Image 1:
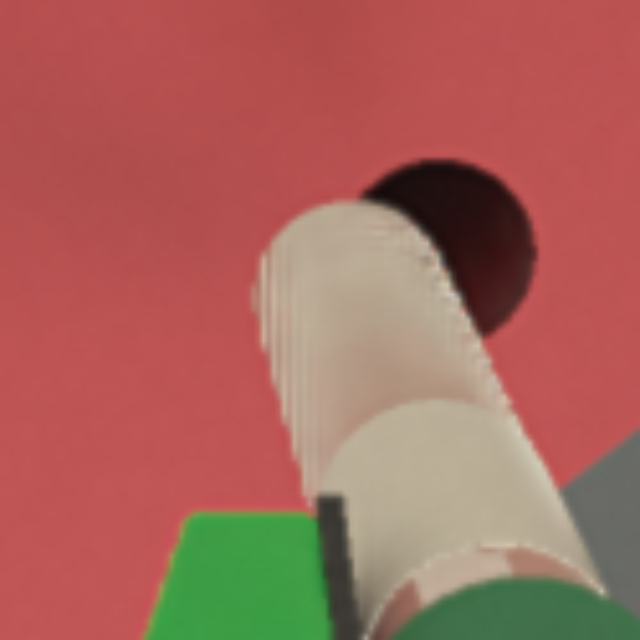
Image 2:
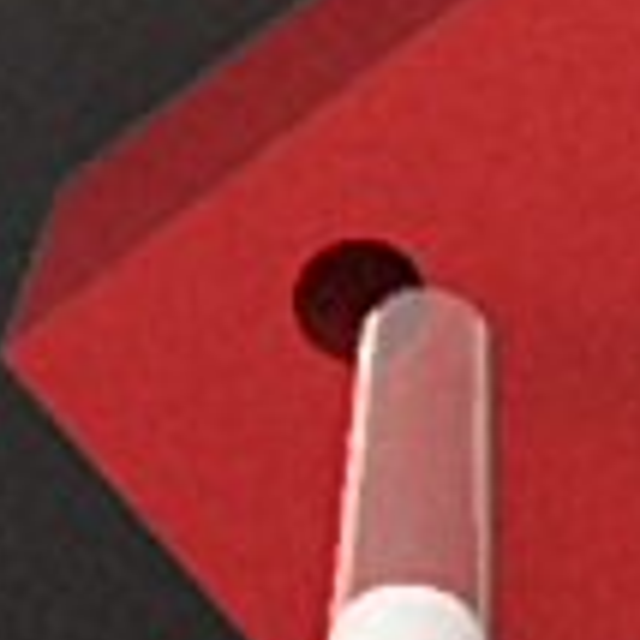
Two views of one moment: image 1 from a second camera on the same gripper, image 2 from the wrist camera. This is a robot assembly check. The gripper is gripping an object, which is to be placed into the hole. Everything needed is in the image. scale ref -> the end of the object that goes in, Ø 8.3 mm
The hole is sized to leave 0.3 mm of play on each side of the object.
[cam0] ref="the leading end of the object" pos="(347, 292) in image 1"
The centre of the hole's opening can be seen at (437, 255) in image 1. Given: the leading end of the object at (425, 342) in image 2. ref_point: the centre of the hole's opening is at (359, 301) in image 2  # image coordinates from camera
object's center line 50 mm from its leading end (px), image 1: (458, 579)
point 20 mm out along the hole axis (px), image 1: (470, 375)
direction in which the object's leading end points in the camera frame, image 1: [-0.02, -0.28, 0.96]
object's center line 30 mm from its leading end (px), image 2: (412, 557)
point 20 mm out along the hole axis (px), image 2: (353, 411)
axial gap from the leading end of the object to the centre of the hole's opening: 7.2 mm
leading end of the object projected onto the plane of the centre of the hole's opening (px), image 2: (425, 305)
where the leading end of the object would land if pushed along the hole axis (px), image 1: (339, 252)

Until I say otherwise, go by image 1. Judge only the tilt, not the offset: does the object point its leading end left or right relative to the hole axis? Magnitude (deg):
left, 1°

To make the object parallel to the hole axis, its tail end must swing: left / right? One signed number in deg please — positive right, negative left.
-1

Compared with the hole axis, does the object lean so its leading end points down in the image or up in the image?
down

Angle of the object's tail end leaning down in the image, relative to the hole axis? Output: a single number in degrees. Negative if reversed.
-3

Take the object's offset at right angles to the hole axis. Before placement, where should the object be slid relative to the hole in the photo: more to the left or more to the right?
It should be slid more to the right.

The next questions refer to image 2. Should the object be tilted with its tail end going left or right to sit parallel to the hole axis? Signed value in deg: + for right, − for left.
1

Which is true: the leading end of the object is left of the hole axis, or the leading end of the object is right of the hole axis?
right

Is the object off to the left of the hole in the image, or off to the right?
It's off to the right.
